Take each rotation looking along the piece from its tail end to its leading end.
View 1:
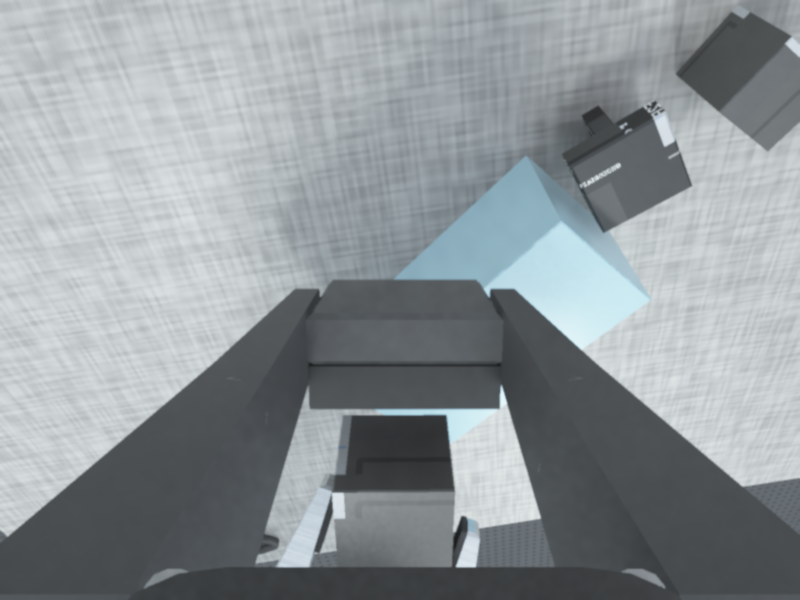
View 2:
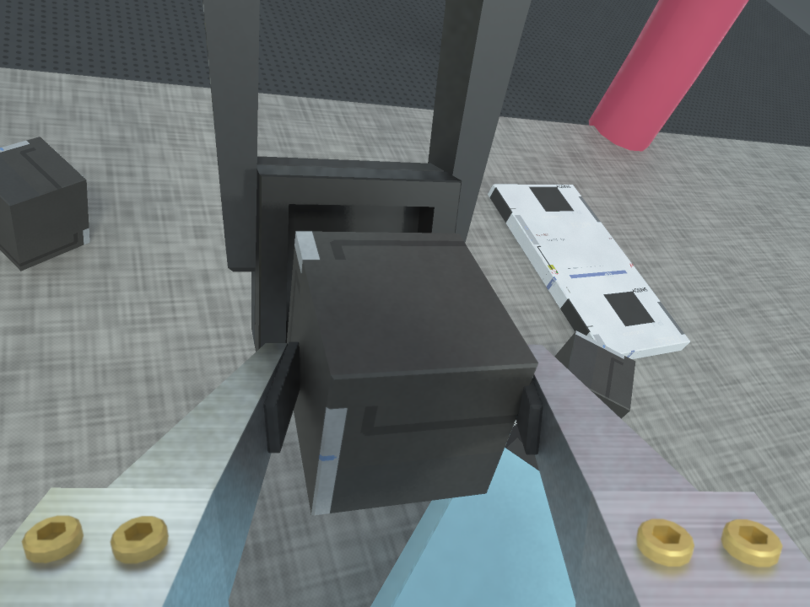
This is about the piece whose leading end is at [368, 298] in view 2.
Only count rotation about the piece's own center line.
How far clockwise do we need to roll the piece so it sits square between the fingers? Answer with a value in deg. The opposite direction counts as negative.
-9.8
